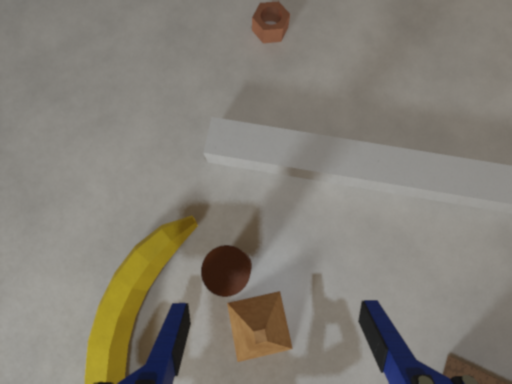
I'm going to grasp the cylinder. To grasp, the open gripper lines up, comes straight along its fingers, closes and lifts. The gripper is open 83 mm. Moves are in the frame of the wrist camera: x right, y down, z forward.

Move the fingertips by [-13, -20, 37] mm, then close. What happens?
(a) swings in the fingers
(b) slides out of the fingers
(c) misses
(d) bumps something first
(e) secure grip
e

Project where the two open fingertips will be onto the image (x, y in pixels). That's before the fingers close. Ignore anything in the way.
[182, 255] and [316, 253]

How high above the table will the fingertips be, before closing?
62 mm
